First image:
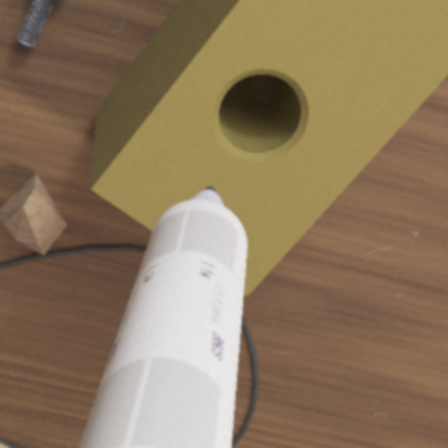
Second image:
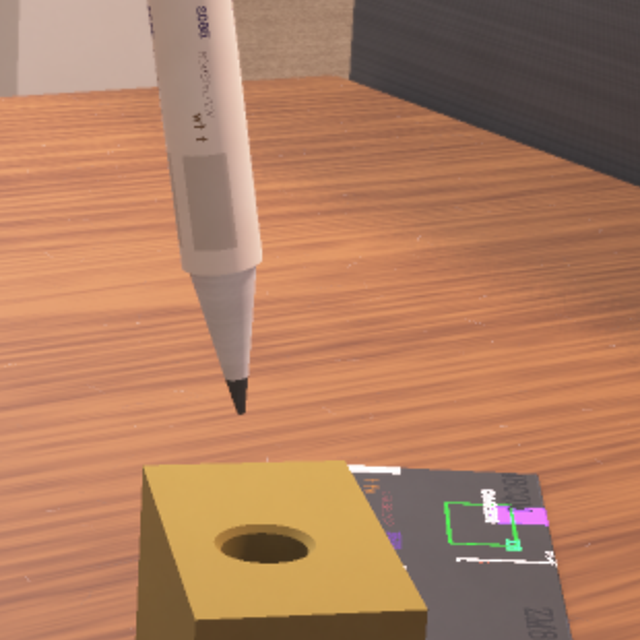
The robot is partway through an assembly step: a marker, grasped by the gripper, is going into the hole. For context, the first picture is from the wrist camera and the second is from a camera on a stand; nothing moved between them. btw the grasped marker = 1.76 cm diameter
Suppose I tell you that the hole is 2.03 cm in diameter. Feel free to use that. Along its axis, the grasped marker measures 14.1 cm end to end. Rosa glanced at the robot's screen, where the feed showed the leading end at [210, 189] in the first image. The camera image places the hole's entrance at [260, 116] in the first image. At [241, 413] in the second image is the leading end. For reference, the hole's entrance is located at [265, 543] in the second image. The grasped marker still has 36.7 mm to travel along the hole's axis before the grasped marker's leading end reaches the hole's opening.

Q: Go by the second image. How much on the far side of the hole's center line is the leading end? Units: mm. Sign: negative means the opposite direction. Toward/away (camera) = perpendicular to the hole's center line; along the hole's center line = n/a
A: -13.7
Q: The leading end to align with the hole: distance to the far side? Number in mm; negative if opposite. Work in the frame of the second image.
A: 13.7
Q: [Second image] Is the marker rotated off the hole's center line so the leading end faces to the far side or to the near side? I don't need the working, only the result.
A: Far side
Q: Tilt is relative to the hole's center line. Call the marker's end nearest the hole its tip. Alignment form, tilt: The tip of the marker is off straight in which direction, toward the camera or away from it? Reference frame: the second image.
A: The tip is off straight by 2° away from the camera.
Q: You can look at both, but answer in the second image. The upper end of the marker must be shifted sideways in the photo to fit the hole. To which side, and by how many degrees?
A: Right, 9°
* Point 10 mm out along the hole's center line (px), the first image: [265, 129]
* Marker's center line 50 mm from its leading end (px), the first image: [192, 274]
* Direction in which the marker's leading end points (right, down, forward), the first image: [0.14, -0.37, 0.92]
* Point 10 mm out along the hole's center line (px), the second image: [267, 503]
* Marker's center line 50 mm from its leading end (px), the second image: [214, 199]
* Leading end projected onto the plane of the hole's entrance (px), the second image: [233, 565]
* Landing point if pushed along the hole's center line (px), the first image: [199, 132]
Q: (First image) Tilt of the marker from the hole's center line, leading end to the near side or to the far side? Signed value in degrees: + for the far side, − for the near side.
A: 8
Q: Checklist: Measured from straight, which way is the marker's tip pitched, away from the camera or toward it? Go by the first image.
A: The tip is pitched 8° away from the camera.
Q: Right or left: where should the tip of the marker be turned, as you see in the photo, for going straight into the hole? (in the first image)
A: left
